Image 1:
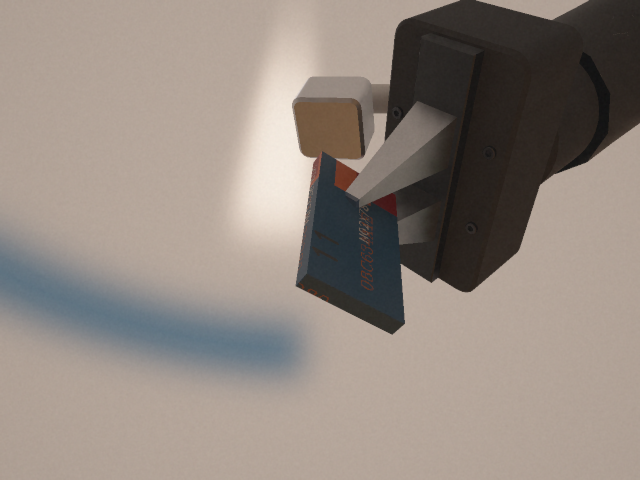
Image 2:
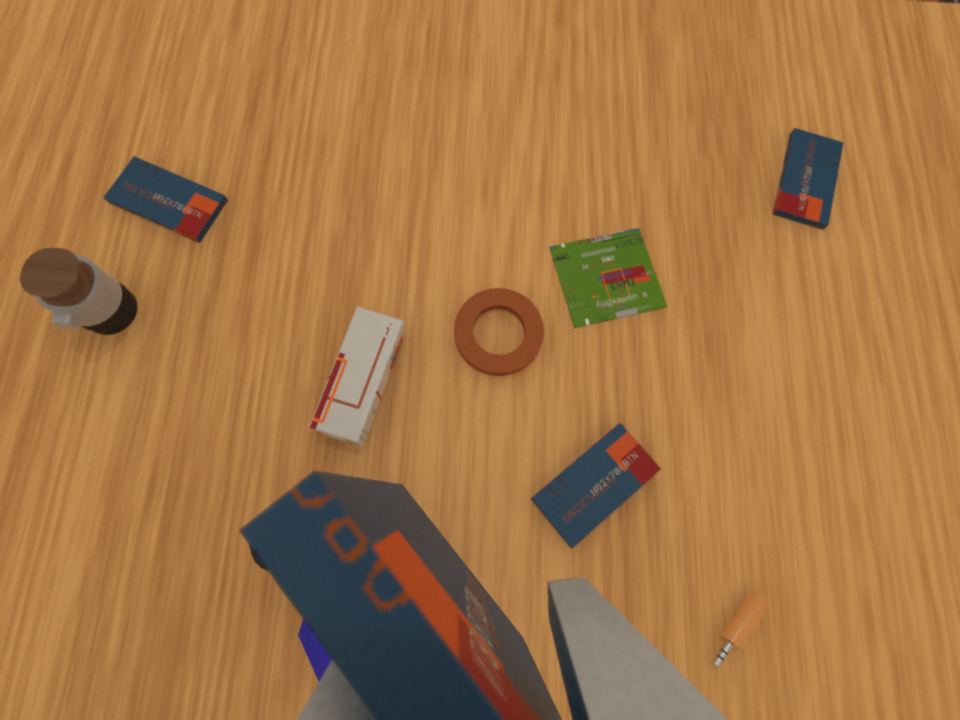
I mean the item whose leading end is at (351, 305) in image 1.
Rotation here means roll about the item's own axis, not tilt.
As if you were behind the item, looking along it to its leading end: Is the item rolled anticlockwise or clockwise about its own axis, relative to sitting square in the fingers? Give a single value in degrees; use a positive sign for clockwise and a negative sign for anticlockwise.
-32
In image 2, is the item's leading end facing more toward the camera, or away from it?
away
